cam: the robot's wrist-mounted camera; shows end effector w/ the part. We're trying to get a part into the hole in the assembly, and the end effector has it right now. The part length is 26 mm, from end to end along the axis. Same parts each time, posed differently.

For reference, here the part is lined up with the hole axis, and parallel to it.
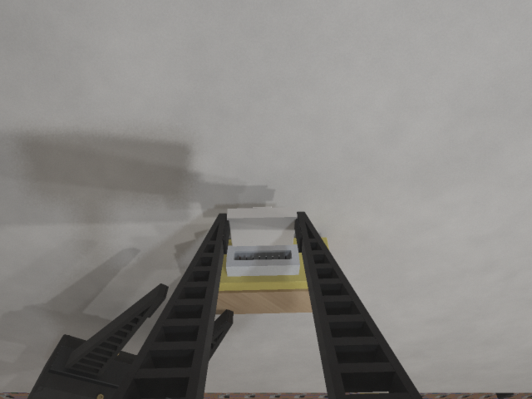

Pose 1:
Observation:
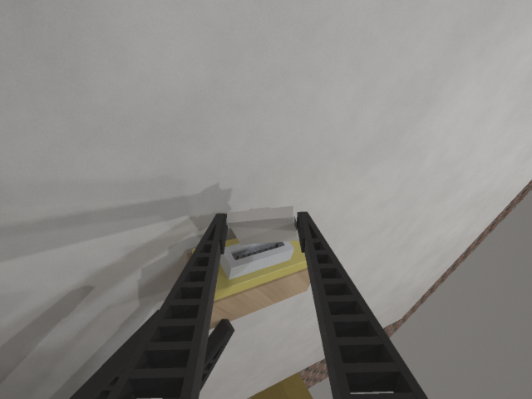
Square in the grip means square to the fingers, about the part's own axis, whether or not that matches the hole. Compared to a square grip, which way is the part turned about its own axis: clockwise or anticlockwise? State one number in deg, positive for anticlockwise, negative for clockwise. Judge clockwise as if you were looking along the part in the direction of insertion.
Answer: -4
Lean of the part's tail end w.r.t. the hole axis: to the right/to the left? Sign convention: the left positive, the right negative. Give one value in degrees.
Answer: 22
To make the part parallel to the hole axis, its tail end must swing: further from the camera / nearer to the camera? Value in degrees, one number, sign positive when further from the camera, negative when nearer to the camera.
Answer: 19
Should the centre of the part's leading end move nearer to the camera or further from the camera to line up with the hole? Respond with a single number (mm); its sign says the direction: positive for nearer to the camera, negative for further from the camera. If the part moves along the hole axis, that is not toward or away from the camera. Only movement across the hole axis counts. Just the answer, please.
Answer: -1
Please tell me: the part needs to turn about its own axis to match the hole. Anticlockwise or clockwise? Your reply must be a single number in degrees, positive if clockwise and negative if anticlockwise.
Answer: -33
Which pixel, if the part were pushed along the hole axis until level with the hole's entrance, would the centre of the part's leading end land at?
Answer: [265, 252]
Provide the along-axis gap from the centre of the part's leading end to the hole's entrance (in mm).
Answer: 13

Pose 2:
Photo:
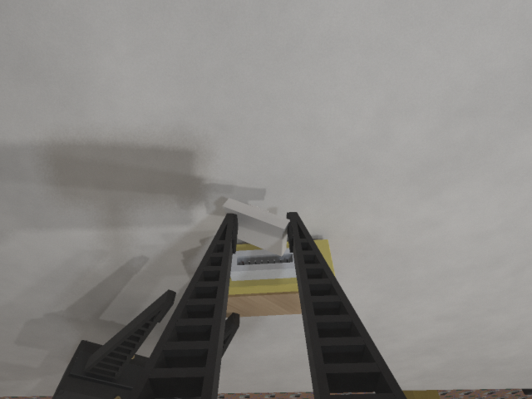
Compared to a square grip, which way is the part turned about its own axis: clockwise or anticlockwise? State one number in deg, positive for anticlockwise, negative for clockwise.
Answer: -28
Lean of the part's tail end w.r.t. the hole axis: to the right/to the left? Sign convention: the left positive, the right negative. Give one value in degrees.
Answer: -3
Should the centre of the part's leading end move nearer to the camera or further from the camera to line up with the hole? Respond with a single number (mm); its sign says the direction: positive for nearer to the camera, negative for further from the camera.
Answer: -2
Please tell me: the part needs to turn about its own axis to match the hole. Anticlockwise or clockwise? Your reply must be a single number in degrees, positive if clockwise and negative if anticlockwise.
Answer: -28
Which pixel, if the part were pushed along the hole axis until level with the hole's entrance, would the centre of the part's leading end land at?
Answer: [259, 262]
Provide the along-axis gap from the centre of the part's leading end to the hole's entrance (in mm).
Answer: 22
